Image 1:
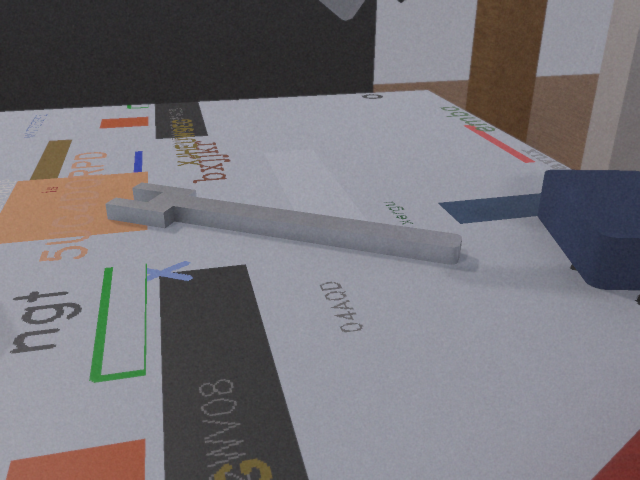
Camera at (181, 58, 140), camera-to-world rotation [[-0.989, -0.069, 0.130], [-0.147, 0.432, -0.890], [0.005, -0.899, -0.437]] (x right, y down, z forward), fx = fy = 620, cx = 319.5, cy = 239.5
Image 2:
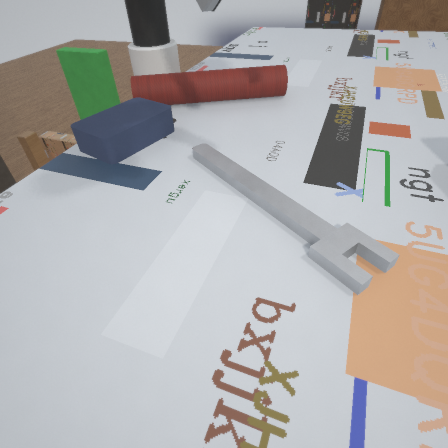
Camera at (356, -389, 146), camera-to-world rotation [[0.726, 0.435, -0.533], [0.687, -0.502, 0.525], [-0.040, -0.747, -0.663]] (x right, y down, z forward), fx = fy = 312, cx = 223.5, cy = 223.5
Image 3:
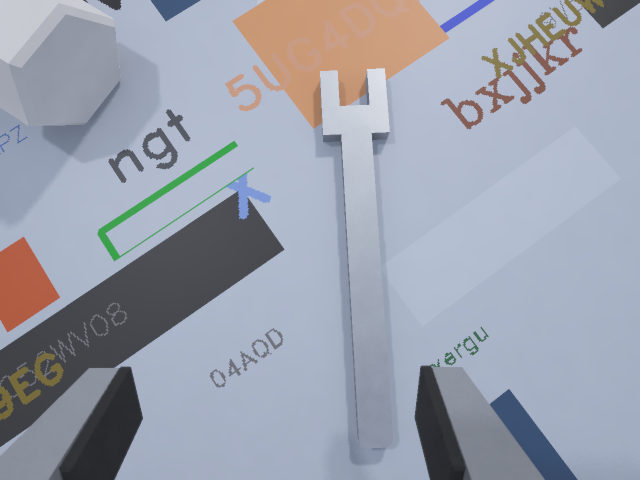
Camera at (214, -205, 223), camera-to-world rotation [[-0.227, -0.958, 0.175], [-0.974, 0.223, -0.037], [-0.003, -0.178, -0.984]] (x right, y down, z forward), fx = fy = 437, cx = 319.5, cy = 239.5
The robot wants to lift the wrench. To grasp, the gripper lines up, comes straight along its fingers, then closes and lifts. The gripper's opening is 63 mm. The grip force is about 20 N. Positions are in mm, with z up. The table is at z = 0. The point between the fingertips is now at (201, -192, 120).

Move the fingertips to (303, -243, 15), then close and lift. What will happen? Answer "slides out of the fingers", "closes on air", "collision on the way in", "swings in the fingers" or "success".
closes on air
